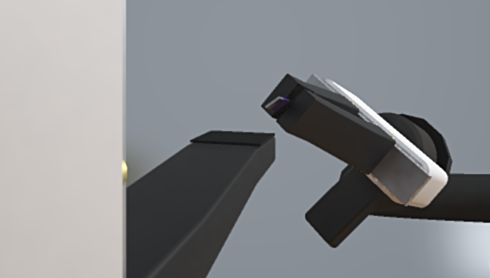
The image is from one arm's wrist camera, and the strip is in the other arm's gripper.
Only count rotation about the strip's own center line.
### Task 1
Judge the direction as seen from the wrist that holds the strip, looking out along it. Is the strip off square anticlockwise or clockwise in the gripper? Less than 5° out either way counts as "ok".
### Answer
Anticlockwise
